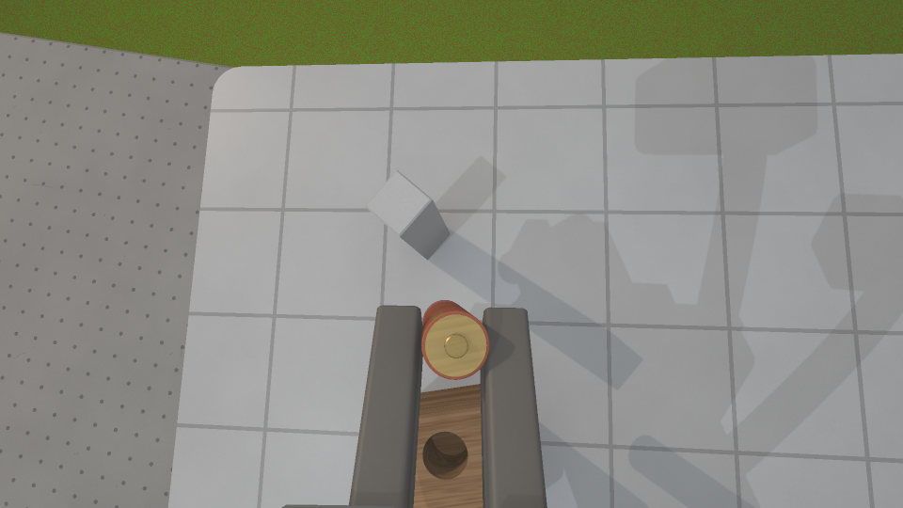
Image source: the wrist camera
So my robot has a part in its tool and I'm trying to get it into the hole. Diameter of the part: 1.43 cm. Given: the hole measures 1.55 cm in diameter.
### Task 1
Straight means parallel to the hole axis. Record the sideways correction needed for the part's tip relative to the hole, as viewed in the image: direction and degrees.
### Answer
Right, 9°

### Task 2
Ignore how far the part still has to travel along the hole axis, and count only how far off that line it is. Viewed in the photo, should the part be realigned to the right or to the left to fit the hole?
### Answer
Left

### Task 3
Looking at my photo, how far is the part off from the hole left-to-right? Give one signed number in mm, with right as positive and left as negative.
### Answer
+1 mm

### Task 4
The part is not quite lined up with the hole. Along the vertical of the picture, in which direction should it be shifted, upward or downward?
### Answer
Downward

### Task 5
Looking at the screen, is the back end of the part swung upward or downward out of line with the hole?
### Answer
downward

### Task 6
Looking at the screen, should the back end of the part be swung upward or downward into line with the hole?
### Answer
upward

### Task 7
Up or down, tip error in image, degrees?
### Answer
Up 4°
